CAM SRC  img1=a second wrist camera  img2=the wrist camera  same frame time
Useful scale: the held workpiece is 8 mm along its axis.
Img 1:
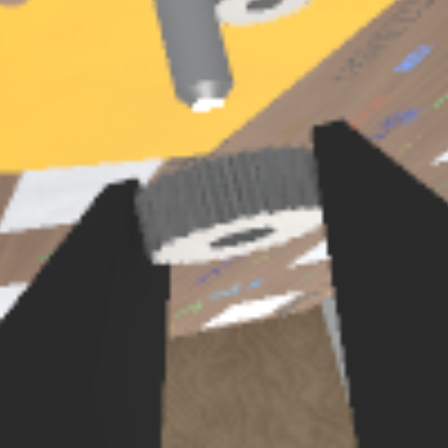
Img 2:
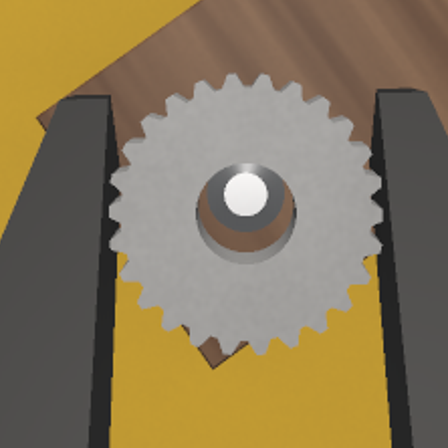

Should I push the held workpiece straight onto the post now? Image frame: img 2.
Yes. It's lined up and straight, so guide it straight on.
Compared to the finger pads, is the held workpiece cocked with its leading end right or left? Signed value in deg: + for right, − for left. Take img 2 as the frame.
0.0
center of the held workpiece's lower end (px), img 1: (227, 178)
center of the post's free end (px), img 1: (208, 103)
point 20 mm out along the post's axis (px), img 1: (245, 251)
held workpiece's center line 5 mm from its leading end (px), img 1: (236, 215)
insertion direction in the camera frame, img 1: [-0.27, -0.89, 0.37]
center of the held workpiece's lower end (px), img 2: (245, 204)
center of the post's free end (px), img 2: (245, 194)
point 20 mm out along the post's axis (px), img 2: (246, 215)
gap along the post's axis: 10.2 mm
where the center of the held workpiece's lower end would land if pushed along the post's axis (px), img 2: (245, 194)
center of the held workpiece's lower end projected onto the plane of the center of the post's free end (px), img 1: (208, 103)
